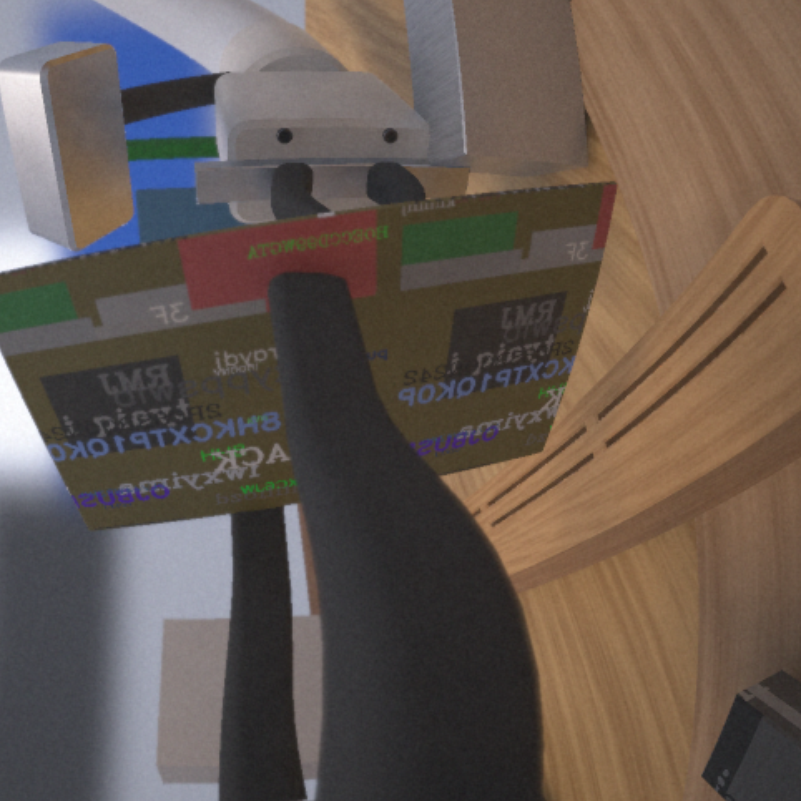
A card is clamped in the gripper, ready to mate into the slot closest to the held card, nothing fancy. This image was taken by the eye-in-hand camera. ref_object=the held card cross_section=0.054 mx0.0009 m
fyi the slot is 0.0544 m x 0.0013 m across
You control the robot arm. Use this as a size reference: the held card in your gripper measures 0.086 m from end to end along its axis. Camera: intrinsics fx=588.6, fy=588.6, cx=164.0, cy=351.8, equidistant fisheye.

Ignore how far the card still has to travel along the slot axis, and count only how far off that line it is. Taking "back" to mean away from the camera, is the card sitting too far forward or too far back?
too far back
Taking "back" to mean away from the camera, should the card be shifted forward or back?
forward
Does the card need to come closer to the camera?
Yes.
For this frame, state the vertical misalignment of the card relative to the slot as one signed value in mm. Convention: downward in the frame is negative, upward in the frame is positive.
+2.0 mm
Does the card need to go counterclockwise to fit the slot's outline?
No
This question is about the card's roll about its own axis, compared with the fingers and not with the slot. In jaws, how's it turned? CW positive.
-10°
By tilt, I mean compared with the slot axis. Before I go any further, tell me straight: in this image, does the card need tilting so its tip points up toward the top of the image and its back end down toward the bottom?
No
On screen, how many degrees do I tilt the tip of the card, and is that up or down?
8°, down
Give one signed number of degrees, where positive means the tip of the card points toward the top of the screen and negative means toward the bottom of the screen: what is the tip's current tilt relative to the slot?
8
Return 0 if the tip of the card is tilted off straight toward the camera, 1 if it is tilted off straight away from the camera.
0
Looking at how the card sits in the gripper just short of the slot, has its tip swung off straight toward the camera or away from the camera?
Its tip has swung 2° toward the camera.
